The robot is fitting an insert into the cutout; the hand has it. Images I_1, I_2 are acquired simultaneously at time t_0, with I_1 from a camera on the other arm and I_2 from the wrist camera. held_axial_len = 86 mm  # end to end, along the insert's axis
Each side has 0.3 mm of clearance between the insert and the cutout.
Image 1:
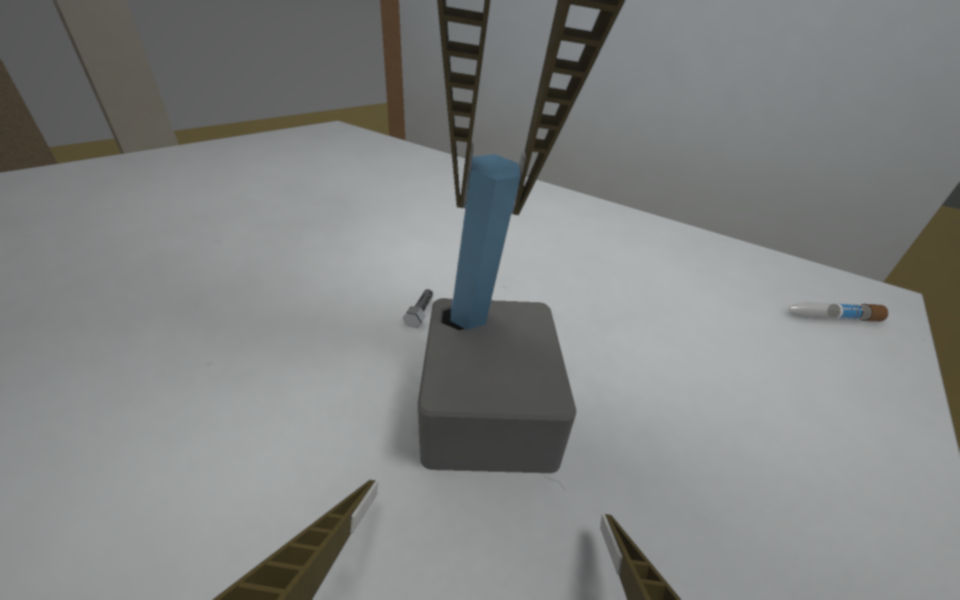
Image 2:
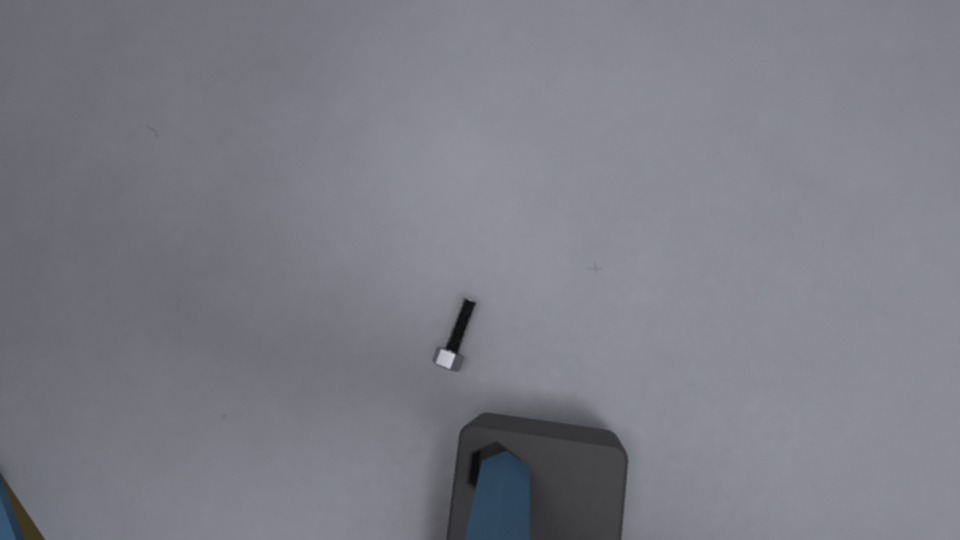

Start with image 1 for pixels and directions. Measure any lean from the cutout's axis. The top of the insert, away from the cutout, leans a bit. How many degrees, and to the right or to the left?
5° to the right

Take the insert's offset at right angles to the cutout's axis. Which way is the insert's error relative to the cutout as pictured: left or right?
Right

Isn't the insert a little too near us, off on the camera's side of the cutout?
Yes

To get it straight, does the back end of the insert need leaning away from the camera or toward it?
Away from the camera

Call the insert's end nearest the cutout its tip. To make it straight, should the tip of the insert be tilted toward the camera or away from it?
The tip should be tilted 9° toward the camera.

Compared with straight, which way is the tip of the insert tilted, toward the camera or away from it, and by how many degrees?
Away from the camera, 9°
